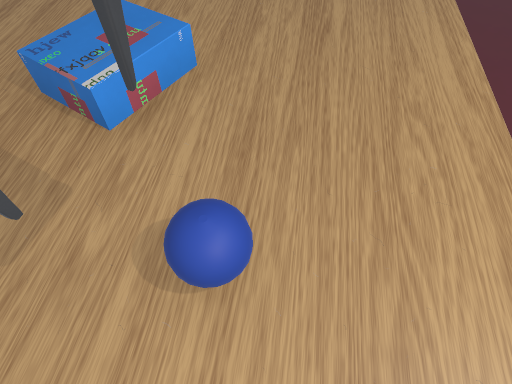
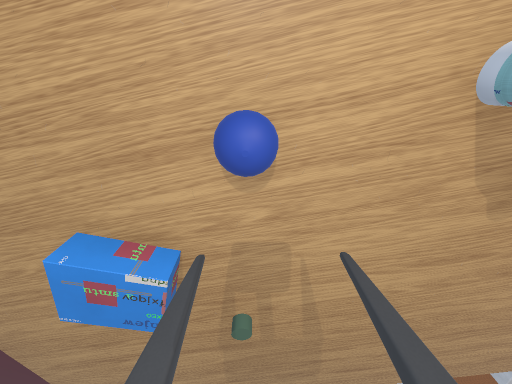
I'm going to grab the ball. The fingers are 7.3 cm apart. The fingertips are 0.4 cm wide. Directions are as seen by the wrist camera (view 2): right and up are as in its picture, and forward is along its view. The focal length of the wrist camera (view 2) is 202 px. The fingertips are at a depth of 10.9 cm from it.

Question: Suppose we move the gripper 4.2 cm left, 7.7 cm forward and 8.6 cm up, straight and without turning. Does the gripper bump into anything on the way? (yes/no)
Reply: yes

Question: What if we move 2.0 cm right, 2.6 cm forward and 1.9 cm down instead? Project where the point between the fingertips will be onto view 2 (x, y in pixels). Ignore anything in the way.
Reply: (299, 271)

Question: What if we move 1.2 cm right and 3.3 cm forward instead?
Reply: (285, 240)

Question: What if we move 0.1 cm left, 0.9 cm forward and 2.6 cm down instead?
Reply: (269, 294)

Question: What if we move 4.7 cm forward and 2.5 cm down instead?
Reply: (267, 269)

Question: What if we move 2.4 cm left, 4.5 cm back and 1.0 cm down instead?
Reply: (207, 331)

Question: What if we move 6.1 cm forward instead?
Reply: (266, 232)

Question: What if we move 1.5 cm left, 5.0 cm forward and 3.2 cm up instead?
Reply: (248, 195)

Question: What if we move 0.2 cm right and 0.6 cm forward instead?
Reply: (275, 252)
